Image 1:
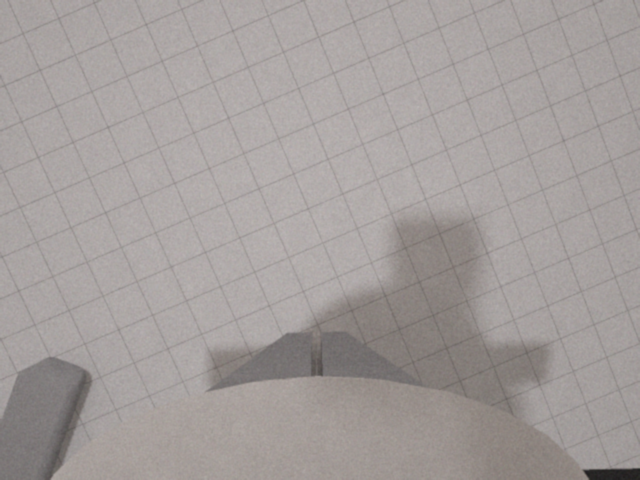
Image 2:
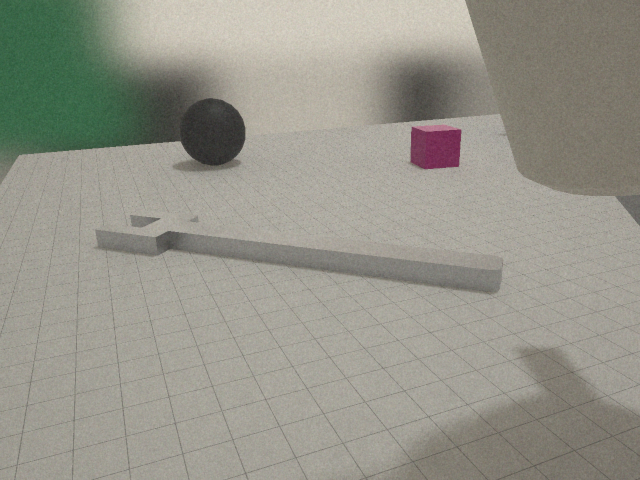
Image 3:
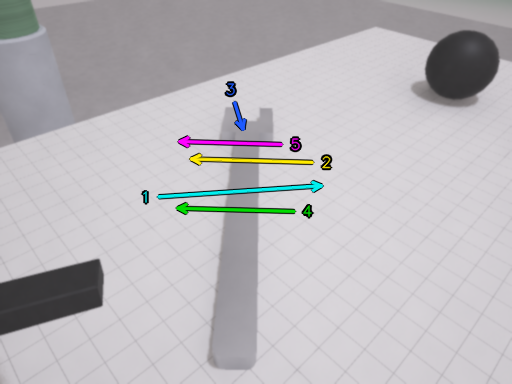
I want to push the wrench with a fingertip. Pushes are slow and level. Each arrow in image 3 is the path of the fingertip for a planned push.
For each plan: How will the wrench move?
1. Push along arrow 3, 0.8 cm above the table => It slides along with almost no turn.
